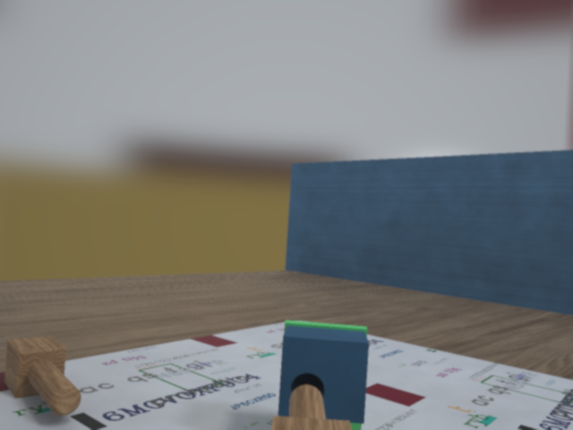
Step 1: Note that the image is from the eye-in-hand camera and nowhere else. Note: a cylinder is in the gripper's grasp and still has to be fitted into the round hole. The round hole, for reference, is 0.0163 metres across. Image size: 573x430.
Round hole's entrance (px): (307, 390)
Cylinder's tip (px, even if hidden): (306, 399)
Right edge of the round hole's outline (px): (324, 392)
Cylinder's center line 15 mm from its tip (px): (306, 412)
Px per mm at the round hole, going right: 2.1
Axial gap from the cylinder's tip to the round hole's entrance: 11 mm
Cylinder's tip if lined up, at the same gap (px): (306, 398)
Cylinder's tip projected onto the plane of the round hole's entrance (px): (307, 391)

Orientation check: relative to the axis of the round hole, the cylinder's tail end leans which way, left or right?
Right

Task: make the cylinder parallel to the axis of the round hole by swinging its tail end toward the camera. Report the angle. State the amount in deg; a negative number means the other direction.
0
